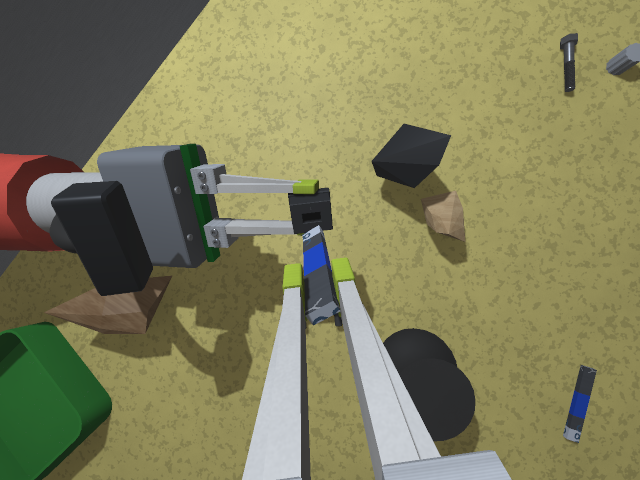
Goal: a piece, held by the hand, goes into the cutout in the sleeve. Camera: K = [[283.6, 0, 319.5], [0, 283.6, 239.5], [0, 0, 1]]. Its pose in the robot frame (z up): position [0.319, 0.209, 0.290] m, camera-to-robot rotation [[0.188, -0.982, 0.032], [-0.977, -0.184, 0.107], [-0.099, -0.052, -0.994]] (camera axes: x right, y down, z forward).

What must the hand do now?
Roll the piece 25.0° clockwise, as seen from its back end. Then push it straight in.
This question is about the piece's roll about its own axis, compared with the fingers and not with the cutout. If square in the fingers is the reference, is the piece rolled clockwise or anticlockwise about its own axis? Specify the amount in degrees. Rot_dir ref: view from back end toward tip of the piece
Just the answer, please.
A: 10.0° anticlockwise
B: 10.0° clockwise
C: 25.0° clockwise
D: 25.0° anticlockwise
D
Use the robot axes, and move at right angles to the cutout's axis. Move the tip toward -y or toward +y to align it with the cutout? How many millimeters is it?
-y, 0.5 mm
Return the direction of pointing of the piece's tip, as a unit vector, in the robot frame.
[0.41, 0.24, -0.88]
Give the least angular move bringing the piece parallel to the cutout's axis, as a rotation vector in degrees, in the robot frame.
[0, 0, 0]
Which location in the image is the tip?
(313, 233)
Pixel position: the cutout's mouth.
(311, 217)
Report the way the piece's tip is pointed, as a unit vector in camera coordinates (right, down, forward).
[-0.07, -0.40, 0.91]
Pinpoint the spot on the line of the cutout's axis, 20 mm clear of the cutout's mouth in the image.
(313, 229)
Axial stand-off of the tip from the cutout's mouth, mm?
26.2 mm
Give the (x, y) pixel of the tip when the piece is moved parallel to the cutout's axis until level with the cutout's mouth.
(311, 217)
